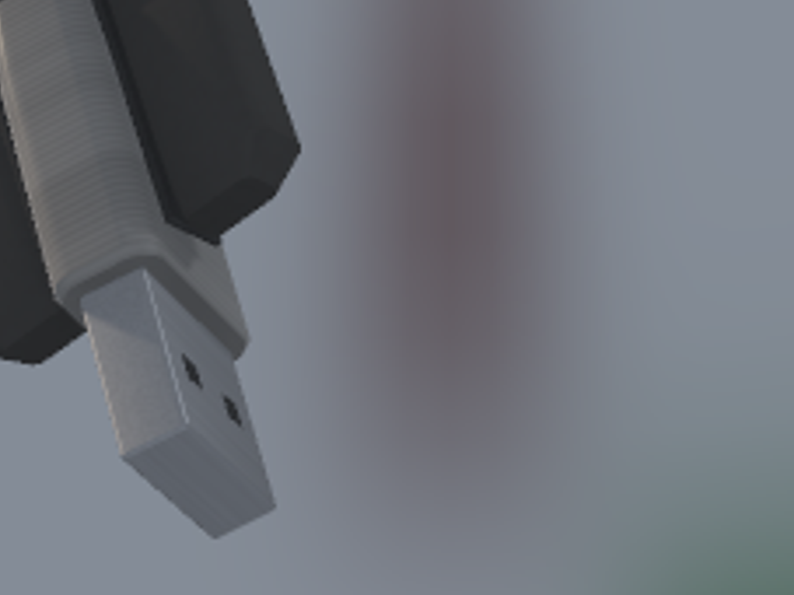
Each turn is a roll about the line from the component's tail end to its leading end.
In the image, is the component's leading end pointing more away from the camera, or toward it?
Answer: toward
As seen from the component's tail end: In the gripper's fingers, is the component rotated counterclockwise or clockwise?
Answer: counterclockwise
